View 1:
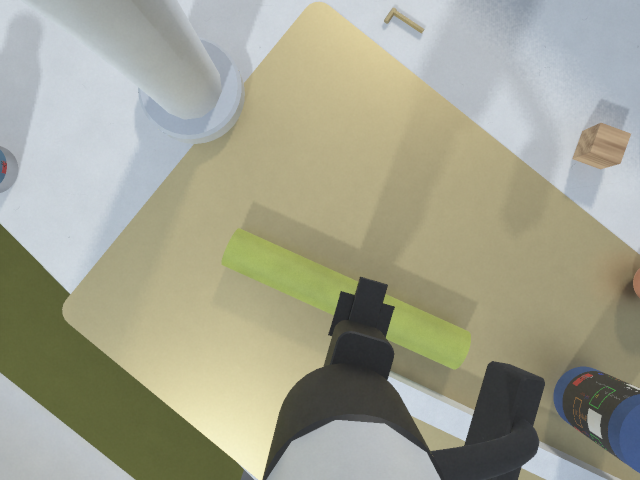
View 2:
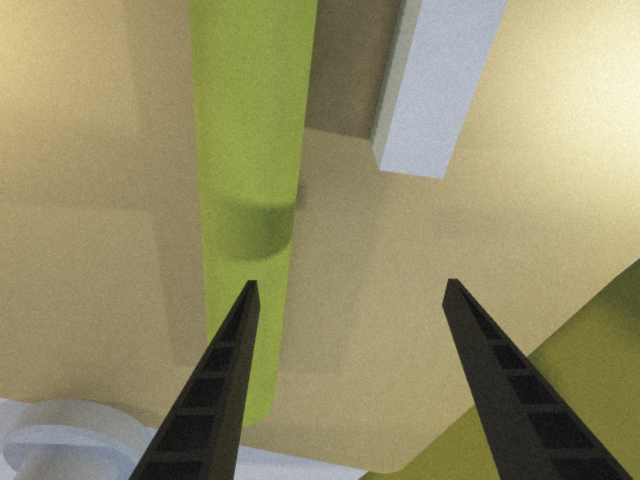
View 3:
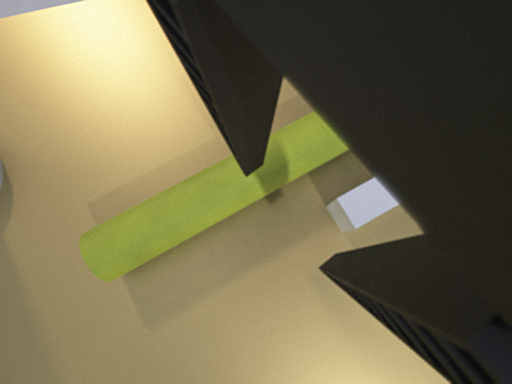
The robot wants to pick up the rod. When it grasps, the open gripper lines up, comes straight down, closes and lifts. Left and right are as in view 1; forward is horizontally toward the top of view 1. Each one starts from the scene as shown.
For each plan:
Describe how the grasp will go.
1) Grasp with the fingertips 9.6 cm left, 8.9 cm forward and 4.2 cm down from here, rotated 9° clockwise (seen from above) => The fingers miss it, and close on air.
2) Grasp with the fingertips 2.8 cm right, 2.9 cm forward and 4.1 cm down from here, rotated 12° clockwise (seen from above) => It's held firmly, and lifts cleanly.
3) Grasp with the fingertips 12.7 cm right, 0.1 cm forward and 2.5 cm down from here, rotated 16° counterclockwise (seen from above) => The fingers miss it, and close on air.
